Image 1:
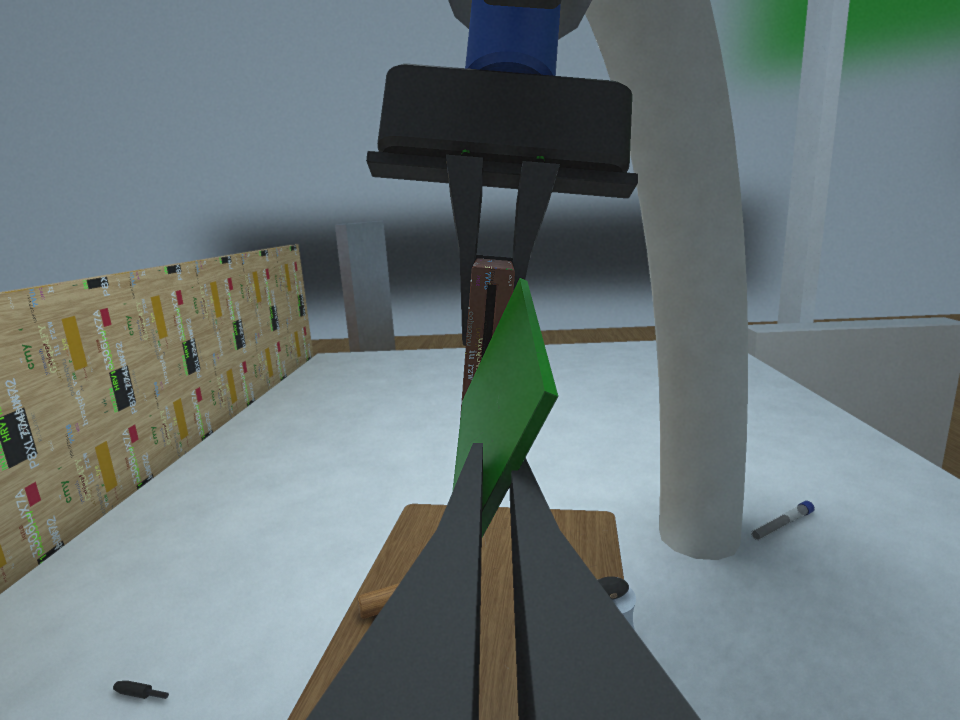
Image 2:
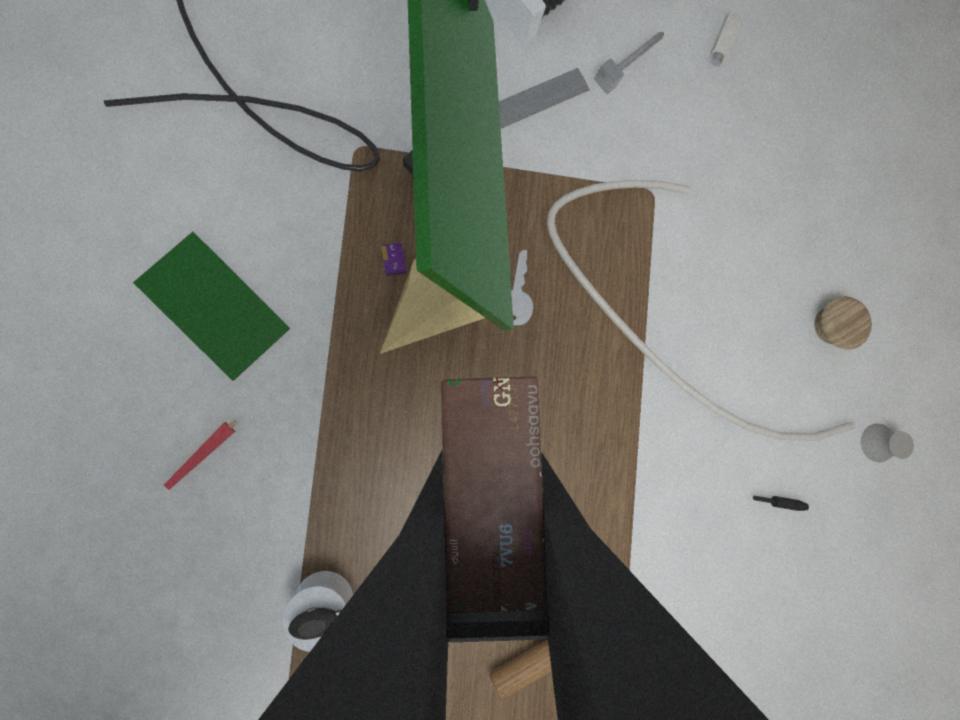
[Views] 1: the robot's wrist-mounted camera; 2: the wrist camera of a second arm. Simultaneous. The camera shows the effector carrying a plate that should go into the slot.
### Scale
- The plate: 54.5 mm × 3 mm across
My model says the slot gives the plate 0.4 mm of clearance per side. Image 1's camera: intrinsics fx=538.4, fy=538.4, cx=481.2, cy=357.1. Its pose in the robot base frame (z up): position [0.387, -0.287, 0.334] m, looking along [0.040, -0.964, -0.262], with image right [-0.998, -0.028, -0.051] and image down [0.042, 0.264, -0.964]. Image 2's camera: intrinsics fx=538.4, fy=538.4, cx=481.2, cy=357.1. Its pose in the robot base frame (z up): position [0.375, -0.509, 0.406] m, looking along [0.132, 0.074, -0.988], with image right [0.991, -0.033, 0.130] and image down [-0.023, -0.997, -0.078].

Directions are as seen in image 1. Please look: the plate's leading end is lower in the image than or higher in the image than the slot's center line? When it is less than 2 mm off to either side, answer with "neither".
higher
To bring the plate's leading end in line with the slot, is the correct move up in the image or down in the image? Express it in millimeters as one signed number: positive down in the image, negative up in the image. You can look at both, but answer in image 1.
+7.3
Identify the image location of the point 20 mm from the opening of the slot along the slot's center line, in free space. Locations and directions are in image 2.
x=485, y=299
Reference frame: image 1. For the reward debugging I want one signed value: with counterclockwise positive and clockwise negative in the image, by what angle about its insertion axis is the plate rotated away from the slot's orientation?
-19°
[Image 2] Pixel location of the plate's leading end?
x=475, y=306
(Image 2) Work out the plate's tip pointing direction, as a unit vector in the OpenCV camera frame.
[0.05, 0.98, -0.18]
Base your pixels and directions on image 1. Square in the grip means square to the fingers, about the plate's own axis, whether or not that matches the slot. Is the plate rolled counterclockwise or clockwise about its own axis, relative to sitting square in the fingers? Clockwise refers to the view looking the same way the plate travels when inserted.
clockwise
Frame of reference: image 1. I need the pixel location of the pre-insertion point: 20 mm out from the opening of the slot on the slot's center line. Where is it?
x=485, y=363
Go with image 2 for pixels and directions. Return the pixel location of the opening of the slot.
x=487, y=381
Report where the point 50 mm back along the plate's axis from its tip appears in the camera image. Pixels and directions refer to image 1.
x=494, y=400
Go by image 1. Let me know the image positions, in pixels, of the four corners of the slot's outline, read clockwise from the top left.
x=487, y=284, x=496, y=285, x=485, y=413, x=476, y=412
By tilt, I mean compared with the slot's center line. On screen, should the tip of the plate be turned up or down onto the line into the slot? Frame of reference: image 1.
down
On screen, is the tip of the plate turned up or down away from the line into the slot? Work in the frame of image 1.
up
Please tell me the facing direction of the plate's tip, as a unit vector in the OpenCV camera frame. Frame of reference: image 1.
[0.02, -0.37, 0.93]
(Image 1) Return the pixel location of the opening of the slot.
x=486, y=350
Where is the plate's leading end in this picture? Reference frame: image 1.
x=493, y=343
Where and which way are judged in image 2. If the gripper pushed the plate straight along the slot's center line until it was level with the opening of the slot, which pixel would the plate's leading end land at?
x=477, y=381
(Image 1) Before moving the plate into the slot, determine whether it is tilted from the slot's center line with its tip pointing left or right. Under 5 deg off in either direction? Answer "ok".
ok
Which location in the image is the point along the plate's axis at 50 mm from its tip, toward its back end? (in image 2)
x=464, y=110
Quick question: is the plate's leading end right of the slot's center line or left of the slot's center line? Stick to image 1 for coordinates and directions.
right
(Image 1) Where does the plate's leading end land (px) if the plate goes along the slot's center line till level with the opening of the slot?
x=493, y=333
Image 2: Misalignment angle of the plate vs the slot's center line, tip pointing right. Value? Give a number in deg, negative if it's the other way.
+1
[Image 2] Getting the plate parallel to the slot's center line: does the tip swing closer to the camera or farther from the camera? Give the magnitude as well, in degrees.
farther, 7 deg
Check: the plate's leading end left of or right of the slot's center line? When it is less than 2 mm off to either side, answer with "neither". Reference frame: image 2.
left
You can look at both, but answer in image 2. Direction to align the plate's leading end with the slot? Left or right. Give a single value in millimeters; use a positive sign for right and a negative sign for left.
+2.4
